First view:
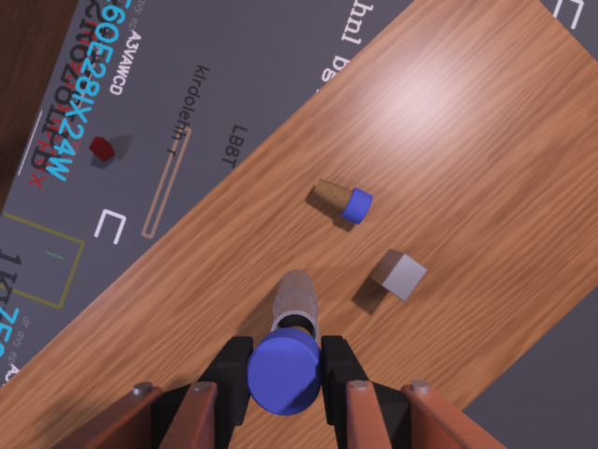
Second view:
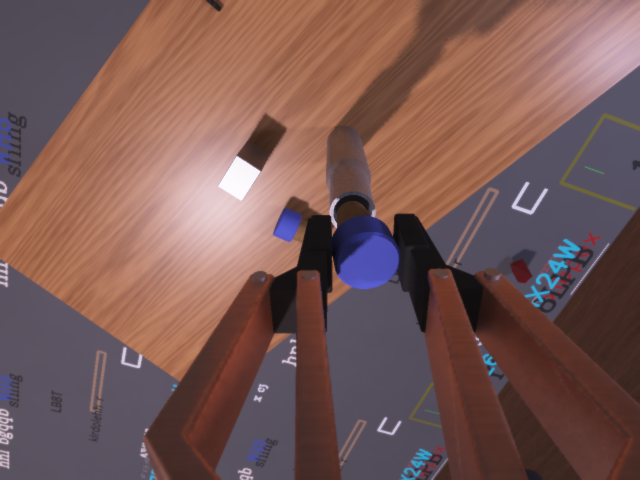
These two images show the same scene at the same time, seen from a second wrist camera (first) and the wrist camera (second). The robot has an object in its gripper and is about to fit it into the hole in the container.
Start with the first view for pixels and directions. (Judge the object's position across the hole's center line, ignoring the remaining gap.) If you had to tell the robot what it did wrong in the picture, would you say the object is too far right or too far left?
I'd say it's too far right.
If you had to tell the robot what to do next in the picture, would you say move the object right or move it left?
I'd say move it left.
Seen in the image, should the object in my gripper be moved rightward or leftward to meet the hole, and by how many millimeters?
Leftward, 0.9 mm
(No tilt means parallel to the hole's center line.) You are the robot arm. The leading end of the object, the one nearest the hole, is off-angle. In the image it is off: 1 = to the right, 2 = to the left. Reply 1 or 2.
1
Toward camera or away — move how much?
1.6 mm toward the camera.
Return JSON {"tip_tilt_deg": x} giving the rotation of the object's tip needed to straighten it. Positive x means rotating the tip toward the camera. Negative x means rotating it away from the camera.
{"tip_tilt_deg": 2}
